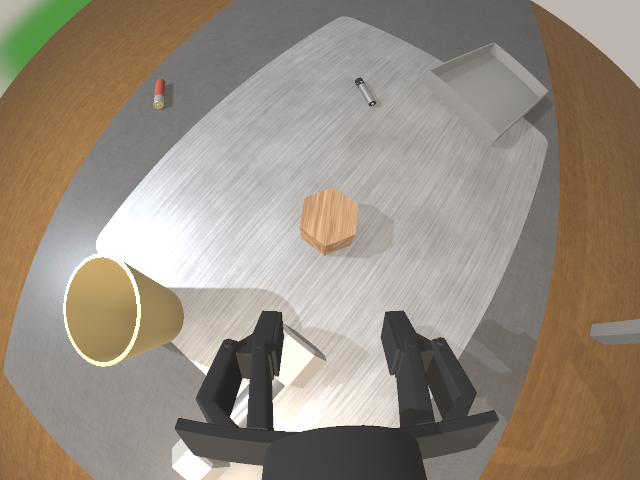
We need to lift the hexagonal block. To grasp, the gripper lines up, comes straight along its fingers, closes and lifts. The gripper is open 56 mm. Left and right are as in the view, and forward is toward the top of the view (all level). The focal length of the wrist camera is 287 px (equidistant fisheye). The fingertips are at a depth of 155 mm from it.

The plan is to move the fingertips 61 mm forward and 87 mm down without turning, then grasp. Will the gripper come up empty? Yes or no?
Yes

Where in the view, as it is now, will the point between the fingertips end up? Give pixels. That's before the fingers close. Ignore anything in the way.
[326, 253]

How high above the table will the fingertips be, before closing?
13 mm

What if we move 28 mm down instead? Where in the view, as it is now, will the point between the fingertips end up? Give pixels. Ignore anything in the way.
[330, 324]

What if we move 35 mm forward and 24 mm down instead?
[330, 271]

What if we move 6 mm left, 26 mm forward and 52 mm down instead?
[321, 289]
